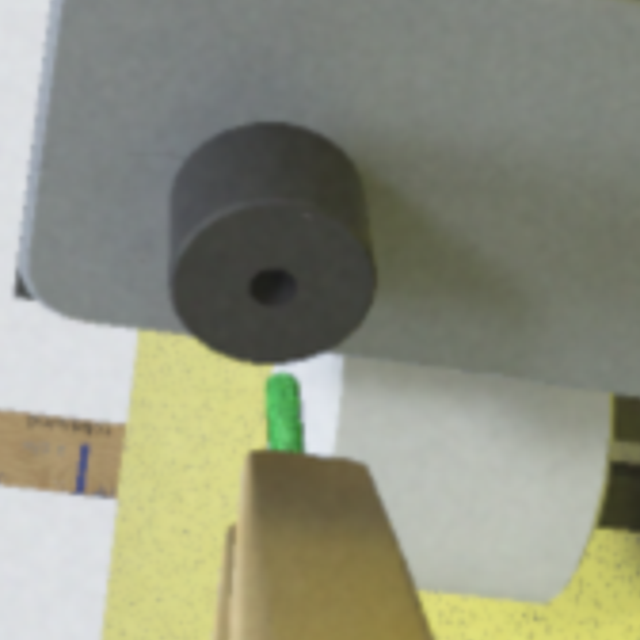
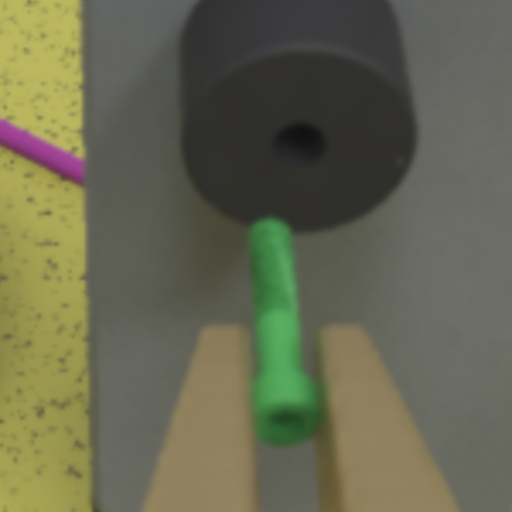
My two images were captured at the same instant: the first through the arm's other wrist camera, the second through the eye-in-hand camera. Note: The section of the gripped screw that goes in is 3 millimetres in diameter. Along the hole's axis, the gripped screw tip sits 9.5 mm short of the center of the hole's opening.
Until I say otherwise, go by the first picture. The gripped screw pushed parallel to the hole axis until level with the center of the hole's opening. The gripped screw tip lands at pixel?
(277, 313)
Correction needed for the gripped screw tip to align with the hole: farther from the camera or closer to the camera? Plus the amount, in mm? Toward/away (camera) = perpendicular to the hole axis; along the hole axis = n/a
closer, 2.7 mm
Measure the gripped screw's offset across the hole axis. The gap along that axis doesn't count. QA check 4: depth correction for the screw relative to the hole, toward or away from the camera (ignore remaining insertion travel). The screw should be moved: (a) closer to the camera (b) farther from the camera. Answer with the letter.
a
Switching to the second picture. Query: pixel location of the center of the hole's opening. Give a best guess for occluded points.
(299, 145)
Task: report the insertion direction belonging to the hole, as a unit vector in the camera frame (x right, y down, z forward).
[0.00, -0.67, 0.74]
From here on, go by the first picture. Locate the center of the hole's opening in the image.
(273, 287)
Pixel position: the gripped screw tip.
(281, 385)
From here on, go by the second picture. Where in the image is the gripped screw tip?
(269, 235)
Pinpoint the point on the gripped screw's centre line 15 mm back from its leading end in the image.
(281, 383)
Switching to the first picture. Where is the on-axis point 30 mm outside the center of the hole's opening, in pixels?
(289, 542)
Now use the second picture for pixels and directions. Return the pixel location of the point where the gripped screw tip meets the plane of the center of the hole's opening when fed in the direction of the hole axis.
(263, 155)
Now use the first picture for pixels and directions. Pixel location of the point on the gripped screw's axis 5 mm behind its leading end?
(285, 426)
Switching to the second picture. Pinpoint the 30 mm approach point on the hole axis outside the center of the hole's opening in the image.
(328, 433)
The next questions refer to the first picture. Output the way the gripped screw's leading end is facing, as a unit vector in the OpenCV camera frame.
[0.00, -0.68, 0.74]
